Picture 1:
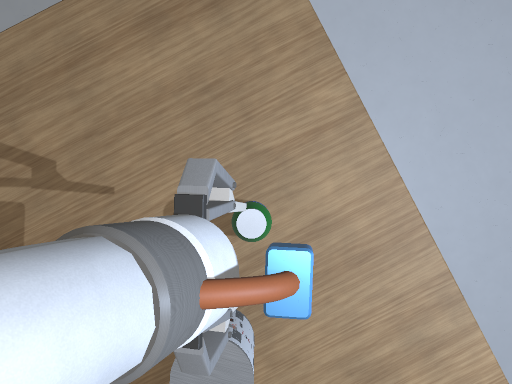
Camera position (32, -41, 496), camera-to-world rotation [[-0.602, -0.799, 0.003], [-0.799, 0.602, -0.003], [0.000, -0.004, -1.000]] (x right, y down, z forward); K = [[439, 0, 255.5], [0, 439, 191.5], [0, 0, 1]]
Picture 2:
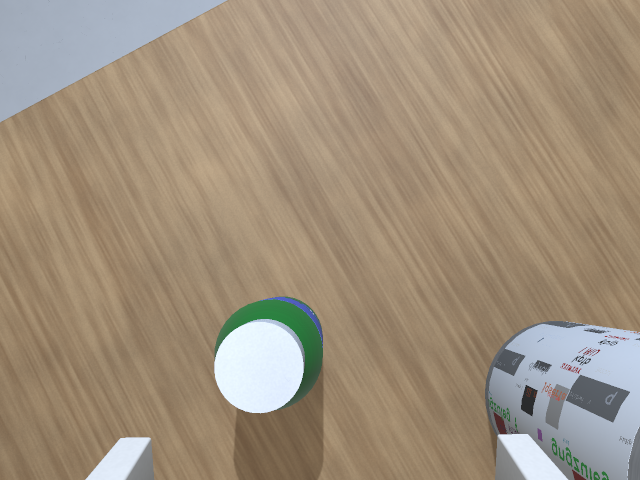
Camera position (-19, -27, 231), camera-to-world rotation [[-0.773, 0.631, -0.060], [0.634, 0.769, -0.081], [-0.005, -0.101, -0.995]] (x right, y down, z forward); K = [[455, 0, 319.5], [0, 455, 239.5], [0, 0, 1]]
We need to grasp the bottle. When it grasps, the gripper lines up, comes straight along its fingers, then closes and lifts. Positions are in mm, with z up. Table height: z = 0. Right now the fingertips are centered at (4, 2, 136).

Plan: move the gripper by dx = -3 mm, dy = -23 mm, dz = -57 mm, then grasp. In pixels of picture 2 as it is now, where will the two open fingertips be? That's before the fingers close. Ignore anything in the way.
(182, 340) and (389, 338)

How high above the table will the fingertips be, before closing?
79 mm

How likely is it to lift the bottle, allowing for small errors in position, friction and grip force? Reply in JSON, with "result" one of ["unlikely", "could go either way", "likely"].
{"result": "likely"}

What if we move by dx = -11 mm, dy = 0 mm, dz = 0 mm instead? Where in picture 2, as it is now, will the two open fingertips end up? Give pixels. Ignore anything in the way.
(196, 440) and (535, 437)

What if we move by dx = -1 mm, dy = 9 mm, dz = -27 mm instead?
(214, 458) and (480, 456)

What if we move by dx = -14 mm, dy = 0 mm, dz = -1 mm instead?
(209, 430) and (545, 427)
